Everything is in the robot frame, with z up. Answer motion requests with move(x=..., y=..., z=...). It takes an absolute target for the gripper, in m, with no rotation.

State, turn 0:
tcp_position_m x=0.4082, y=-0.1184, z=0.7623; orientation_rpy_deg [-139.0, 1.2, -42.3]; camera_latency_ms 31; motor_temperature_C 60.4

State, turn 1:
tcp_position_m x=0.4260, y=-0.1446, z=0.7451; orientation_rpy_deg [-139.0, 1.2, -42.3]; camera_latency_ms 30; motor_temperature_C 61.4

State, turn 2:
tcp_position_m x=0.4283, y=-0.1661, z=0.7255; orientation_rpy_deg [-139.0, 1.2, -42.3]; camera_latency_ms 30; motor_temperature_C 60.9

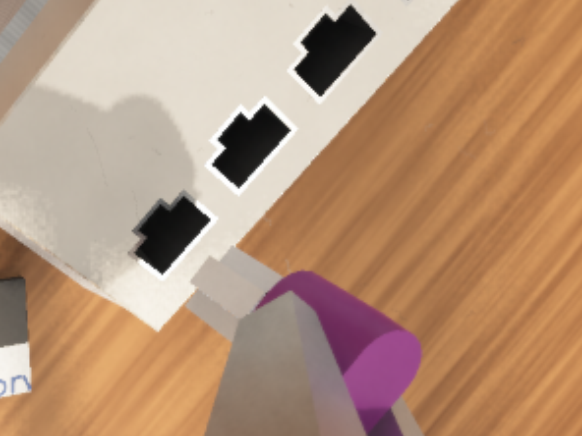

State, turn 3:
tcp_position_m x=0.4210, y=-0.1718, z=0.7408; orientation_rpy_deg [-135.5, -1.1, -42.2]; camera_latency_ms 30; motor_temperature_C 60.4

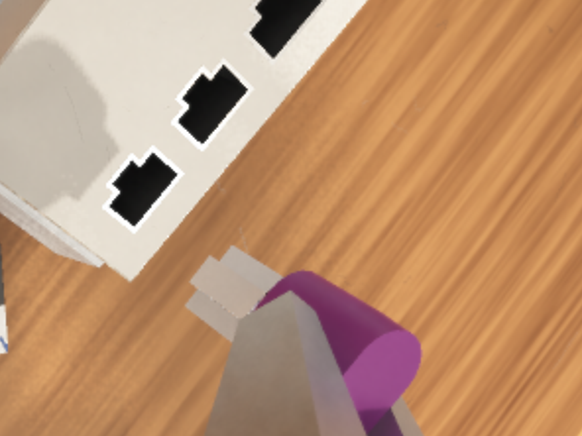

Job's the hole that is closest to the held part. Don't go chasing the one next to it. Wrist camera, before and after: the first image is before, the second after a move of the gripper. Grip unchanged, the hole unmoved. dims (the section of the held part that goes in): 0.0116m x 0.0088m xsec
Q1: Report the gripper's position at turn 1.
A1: x=0.4260, y=-0.1446, z=0.7451
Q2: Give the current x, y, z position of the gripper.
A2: x=0.4210, y=-0.1718, z=0.7408
